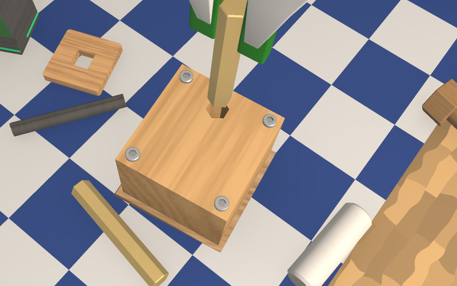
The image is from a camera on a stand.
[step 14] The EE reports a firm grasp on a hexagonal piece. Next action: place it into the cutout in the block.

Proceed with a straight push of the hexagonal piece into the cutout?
Yes. It's lined up and straight, so guide it straight in.
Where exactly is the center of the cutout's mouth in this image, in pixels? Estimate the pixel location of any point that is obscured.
(217, 109)
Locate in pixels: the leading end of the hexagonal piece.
(219, 98)
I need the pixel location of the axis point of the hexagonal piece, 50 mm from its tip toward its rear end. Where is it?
(230, 31)
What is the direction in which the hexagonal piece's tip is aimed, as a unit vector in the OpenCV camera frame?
[-0.11, 0.41, 0.91]
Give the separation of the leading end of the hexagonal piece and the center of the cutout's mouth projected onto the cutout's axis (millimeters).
10.1 mm
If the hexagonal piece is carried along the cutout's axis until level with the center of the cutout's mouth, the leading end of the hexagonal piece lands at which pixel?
(217, 109)
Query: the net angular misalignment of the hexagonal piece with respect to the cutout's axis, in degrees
0°
